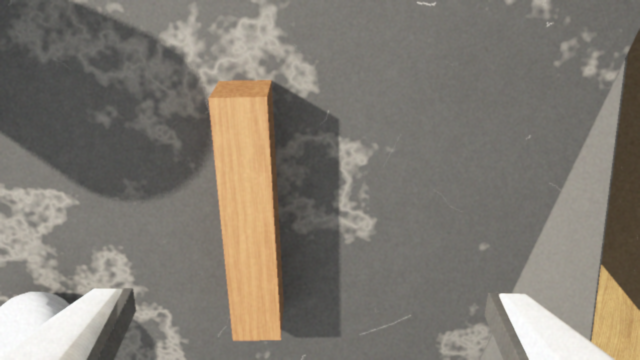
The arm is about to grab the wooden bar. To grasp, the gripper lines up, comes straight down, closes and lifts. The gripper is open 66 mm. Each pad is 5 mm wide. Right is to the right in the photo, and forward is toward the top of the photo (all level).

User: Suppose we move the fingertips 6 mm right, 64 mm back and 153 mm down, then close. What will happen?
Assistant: A finger hits the wooden bar on the way in.
